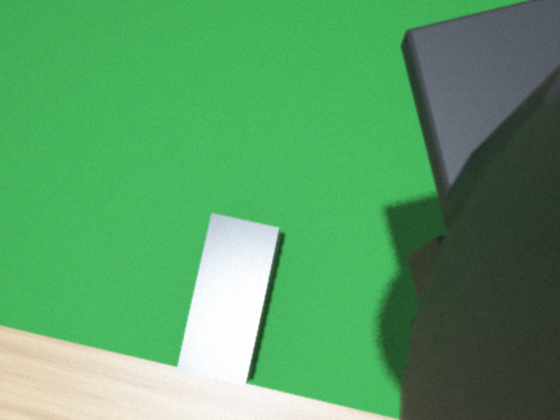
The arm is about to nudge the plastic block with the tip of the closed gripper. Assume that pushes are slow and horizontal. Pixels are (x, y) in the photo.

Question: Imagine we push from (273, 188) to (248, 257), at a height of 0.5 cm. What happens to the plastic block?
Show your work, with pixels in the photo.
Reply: In the photo, it goes mostly down.
The center of mass is at (231, 300).
The push's line passes through the center of mass.
Pushing down, through the center of mass, slides it with almost no turn.
Answer: It slides along with almost no turn.
